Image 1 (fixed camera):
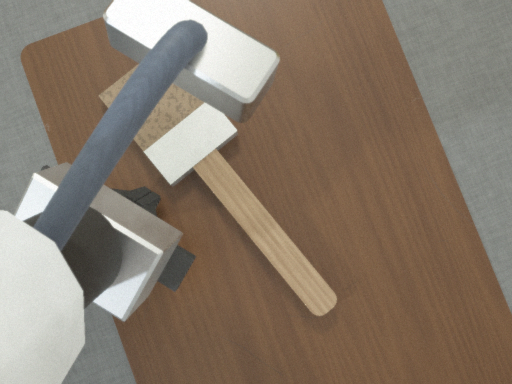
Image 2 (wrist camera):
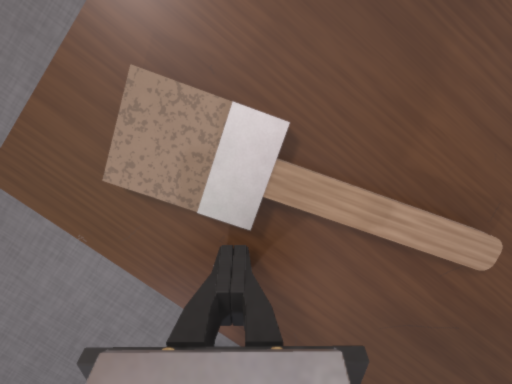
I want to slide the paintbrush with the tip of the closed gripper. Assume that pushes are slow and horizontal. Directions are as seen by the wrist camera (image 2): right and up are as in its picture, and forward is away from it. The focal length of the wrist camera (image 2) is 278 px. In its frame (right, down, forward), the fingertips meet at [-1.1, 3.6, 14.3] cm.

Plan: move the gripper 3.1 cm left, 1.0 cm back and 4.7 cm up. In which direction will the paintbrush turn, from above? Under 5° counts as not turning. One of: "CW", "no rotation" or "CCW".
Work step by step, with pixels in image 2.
The push goes from [234, 261] to [167, 169].
In image 2, it goes mostly up.
The center of mass is at [271, 177].
The push's line passes left of the center of mass.
Pushing up, left of the center of mass, turns it clockwise.
Answer: CW
